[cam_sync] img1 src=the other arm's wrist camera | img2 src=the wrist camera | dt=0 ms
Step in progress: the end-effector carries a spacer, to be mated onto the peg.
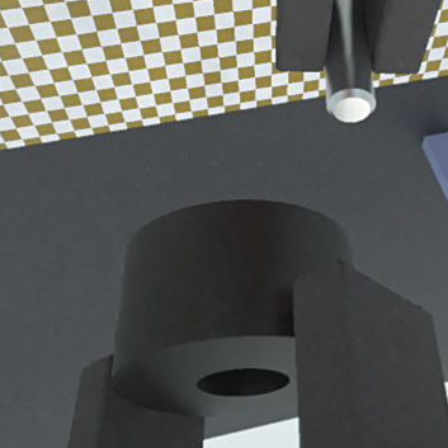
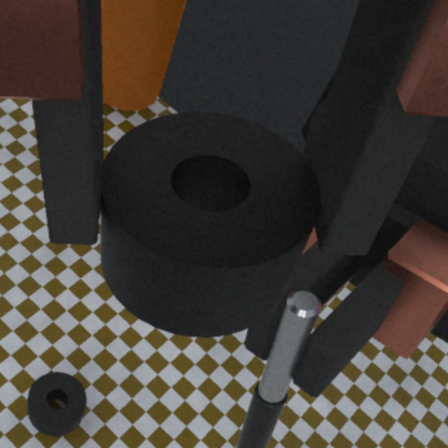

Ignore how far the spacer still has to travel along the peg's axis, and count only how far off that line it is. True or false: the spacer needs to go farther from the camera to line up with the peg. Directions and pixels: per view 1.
False

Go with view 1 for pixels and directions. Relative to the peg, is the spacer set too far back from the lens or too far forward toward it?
Too far back from the lens, 20 mm.

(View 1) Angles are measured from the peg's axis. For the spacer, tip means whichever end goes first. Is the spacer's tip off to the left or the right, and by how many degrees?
The left, 4°

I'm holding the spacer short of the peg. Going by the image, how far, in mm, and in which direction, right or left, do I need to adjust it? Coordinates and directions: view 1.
20 mm, right

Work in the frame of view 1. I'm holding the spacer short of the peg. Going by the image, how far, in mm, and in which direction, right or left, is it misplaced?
20 mm, left

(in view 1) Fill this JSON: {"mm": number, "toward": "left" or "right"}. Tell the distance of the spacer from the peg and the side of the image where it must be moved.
{"mm": 20, "toward": "right"}
